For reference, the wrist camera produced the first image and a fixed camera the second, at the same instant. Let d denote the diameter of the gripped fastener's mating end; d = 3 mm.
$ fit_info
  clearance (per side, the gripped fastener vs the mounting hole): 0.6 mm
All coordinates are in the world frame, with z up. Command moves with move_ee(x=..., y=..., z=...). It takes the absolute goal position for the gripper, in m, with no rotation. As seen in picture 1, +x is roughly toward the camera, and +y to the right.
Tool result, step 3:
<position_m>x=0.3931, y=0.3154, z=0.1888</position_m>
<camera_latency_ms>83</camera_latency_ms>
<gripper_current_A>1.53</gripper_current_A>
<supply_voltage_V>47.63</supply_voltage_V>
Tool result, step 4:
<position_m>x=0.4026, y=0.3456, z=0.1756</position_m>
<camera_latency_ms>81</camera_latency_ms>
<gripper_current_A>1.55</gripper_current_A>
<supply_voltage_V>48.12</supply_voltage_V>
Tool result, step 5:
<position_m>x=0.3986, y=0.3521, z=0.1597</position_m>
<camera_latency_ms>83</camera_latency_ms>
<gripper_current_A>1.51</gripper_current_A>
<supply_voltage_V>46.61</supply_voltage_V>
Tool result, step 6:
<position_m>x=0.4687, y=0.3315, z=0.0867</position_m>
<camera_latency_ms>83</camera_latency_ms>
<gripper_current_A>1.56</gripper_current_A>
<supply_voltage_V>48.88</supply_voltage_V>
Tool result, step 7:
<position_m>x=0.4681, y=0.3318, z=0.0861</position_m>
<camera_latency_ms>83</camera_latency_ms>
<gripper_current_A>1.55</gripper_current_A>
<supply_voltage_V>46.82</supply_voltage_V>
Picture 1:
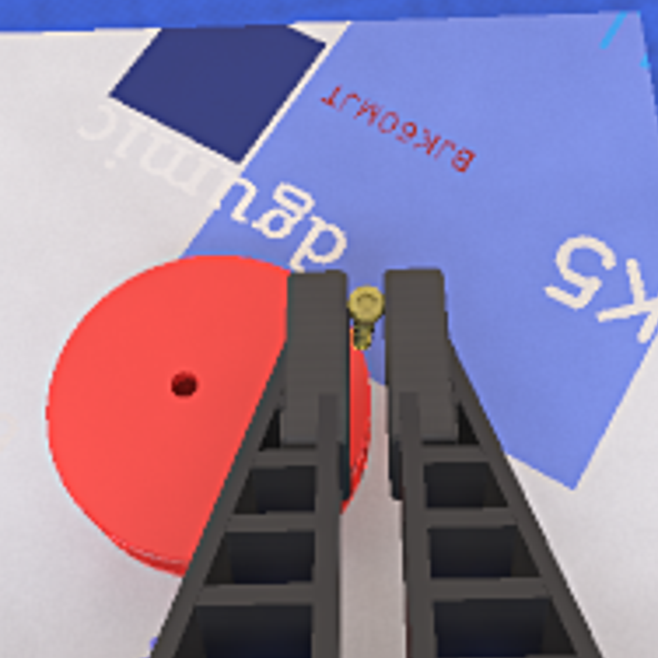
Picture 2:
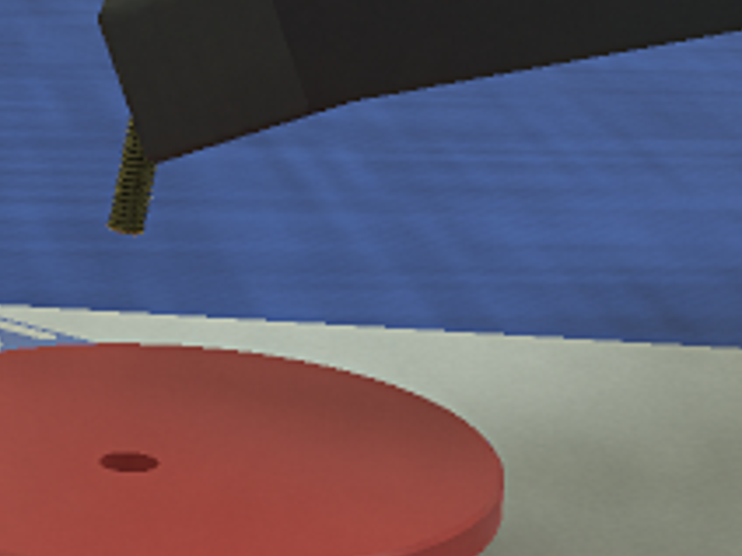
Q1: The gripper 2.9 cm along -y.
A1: move_ee(x=0.4681, y=0.3028, z=0.0861)
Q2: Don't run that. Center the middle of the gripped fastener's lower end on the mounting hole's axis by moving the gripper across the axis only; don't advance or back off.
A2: move_ee(x=0.4689, y=0.3052, z=0.0861)
